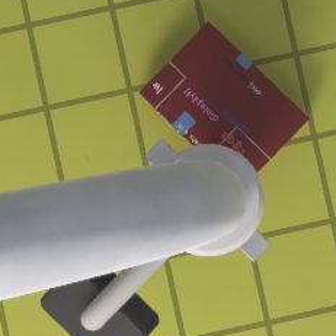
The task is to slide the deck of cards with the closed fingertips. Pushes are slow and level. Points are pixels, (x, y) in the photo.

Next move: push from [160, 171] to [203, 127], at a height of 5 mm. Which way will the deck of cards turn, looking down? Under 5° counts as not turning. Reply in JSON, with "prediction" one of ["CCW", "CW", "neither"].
{"prediction": "neither"}
